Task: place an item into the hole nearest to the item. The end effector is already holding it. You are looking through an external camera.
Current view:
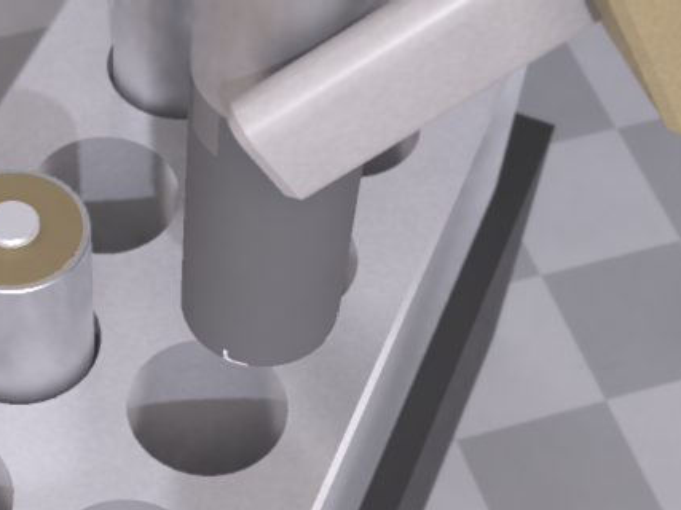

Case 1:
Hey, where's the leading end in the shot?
(259, 302)

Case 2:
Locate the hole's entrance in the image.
(207, 406)

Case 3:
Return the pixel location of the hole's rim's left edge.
(126, 399)

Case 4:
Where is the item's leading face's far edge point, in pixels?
(264, 239)

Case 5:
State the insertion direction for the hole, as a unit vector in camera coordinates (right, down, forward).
[-0.02, 0.54, 0.84]

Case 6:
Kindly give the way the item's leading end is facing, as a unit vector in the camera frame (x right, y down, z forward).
[-0.02, 0.54, 0.84]

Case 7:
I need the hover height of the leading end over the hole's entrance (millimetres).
20 mm

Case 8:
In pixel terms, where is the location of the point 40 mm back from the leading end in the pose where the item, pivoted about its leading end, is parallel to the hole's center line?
(284, 63)

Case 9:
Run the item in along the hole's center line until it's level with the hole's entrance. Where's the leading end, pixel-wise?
(250, 397)

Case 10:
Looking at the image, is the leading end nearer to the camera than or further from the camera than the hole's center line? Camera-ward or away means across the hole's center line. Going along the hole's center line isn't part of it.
Further

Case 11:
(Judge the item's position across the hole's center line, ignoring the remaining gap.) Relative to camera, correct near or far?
Near
